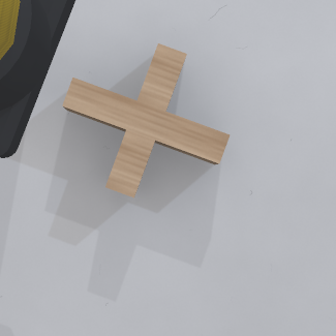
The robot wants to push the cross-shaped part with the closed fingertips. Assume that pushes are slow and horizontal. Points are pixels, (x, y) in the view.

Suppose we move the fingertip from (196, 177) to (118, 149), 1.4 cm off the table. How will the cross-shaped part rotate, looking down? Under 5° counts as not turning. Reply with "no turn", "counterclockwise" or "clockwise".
clockwise
